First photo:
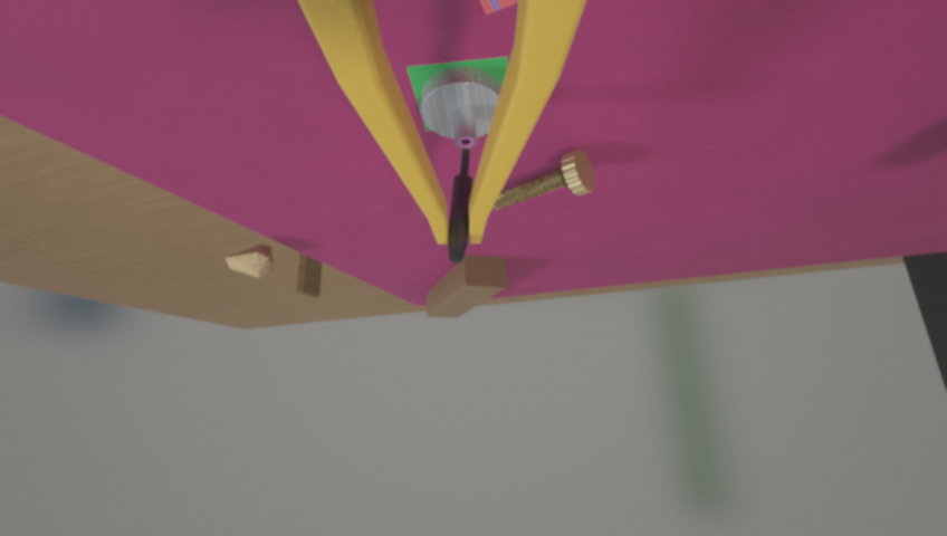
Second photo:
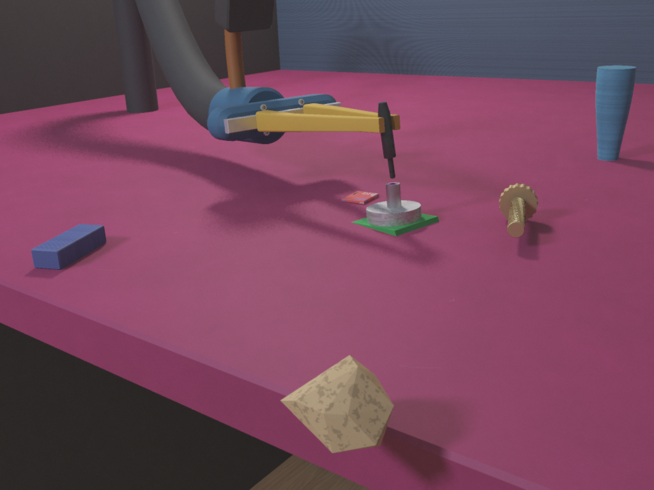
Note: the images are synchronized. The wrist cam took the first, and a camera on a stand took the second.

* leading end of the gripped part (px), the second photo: [392, 178]

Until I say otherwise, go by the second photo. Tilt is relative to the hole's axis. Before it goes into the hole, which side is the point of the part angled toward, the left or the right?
It's angled toward the right.

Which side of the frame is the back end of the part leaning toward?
Left
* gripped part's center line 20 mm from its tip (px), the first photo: [462, 192]
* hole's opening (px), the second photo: [392, 183]
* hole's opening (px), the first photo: [465, 141]
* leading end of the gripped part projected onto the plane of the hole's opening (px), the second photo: [393, 183]
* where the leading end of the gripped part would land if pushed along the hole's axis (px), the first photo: [465, 142]

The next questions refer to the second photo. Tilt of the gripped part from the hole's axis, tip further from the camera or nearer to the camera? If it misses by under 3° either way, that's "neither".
further

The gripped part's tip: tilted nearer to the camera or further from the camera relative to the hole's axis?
further
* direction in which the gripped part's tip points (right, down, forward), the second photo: [0.16, 0.93, 0.33]
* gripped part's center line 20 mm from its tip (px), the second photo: [388, 147]
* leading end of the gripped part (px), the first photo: [466, 150]
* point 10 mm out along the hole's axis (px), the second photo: [391, 168]
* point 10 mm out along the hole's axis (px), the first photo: [466, 162]

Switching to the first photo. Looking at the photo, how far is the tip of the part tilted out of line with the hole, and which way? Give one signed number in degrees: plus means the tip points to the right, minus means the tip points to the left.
5°
